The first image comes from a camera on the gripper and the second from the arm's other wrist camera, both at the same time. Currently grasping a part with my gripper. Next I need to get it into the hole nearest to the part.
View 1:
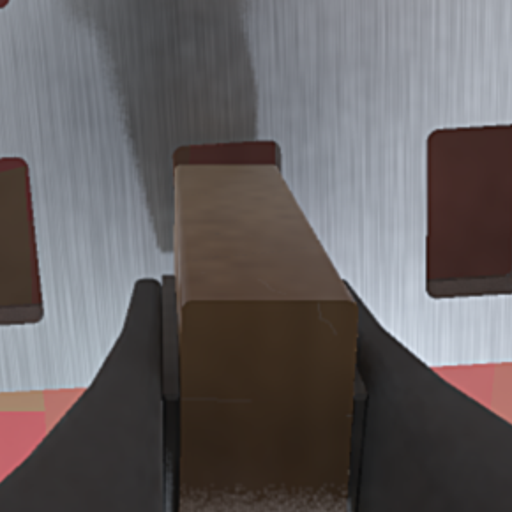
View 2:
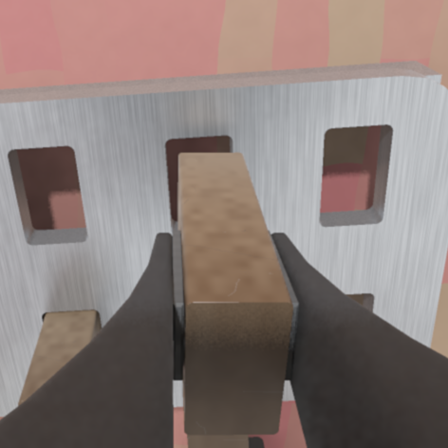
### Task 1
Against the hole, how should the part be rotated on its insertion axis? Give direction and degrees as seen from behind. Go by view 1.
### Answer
Anticlockwise 4°
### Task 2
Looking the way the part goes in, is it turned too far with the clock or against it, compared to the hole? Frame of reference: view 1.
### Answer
With it
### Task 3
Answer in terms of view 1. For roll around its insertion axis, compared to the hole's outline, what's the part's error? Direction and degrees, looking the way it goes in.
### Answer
Clockwise 4°
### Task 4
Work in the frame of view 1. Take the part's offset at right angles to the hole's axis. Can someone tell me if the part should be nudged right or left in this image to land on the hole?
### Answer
It should be nudged right.
